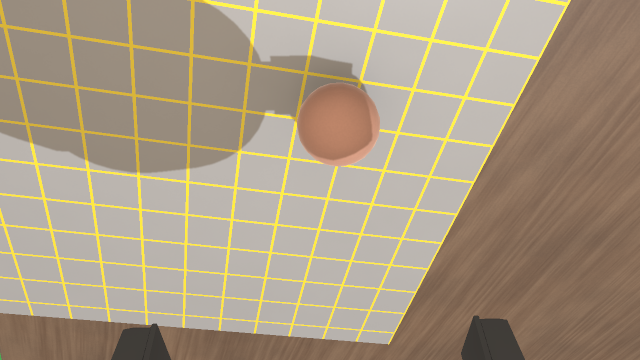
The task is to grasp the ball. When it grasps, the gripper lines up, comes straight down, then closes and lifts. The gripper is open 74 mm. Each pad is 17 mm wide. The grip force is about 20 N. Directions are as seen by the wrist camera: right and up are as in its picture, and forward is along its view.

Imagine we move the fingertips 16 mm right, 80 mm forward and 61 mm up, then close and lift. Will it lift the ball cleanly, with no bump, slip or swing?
Yes

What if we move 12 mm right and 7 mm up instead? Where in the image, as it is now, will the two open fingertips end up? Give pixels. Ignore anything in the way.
(213, 313) and (514, 305)

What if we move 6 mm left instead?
(141, 342) and (443, 334)

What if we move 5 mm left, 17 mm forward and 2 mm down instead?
(166, 328) and (432, 321)
